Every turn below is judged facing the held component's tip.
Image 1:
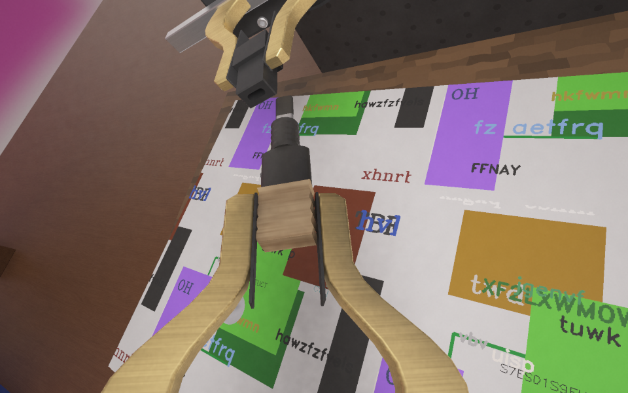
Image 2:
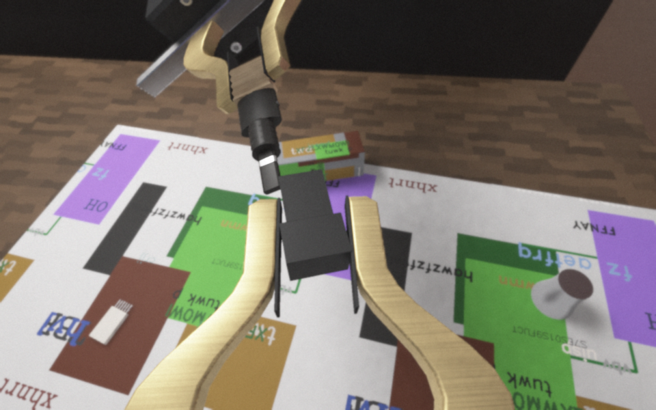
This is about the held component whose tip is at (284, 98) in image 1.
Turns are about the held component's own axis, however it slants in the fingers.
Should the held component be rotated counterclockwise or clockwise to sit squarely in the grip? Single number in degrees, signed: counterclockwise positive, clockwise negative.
14
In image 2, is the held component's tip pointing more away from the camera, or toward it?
Toward
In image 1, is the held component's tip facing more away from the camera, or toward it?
Away
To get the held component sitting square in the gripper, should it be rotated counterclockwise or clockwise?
Counterclockwise
